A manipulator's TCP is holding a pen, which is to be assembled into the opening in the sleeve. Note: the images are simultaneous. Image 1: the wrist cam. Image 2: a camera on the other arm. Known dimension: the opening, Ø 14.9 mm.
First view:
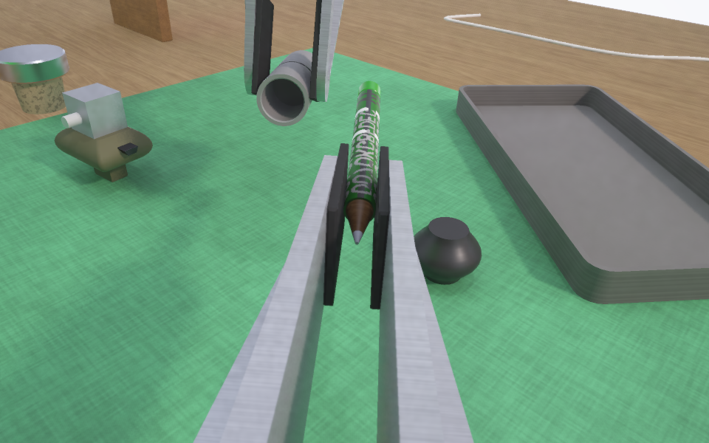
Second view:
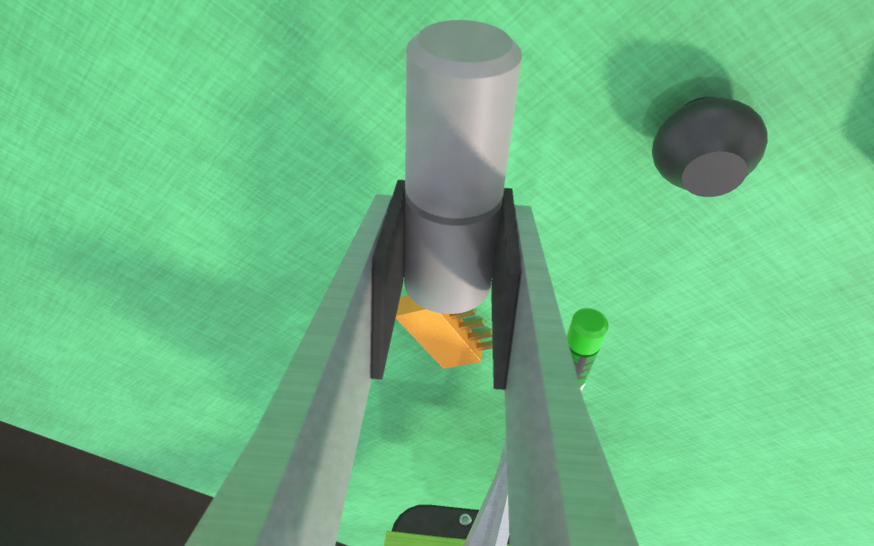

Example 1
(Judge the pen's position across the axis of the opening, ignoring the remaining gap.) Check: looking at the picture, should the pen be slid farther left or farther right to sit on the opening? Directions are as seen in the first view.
Farther left
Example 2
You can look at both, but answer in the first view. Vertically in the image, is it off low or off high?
High
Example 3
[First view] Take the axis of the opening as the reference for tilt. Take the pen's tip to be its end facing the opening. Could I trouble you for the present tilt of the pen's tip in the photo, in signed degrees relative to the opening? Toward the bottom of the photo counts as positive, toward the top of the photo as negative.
-9.0°
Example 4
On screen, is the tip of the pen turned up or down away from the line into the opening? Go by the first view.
up
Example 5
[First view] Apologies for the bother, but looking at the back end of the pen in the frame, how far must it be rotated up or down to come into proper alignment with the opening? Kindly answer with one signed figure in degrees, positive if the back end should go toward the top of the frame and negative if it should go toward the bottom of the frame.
+9.0°
